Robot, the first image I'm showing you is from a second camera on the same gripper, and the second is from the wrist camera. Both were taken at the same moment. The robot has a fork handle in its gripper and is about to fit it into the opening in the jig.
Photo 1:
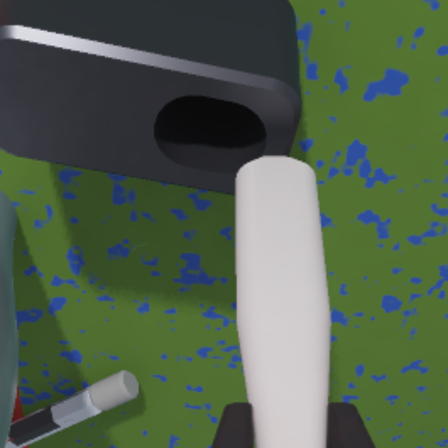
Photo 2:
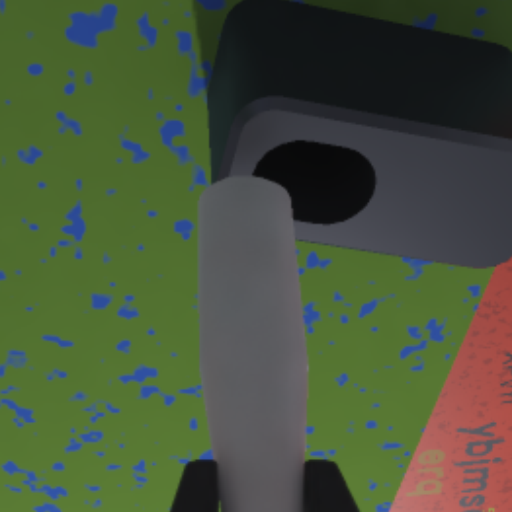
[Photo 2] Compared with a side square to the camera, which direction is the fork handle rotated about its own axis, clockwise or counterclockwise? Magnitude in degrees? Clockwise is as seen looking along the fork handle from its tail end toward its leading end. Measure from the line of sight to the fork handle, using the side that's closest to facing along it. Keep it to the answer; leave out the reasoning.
clockwise, 5°

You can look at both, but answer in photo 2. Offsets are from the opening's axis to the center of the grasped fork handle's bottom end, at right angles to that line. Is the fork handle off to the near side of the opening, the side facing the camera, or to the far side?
near

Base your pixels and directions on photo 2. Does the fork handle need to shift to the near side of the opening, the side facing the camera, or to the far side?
far

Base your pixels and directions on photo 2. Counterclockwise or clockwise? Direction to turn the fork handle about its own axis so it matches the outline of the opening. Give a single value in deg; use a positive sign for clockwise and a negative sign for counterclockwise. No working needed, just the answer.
+11

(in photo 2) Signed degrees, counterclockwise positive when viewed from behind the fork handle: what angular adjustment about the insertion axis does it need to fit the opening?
-11
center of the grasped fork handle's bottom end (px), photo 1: [275, 169]
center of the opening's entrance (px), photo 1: [210, 135]
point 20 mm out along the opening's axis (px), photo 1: [207, 198]
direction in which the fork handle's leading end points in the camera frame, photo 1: [-0.02, -0.78, 0.63]
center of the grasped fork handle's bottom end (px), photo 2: [243, 191]
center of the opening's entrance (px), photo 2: [313, 184]
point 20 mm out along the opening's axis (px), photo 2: [325, 255]
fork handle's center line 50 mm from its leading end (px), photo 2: [256, 405]
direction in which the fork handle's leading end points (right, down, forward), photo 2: [-0.02, -0.78, 0.63]
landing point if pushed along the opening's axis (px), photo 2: [242, 169]
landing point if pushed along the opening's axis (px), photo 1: [274, 150]
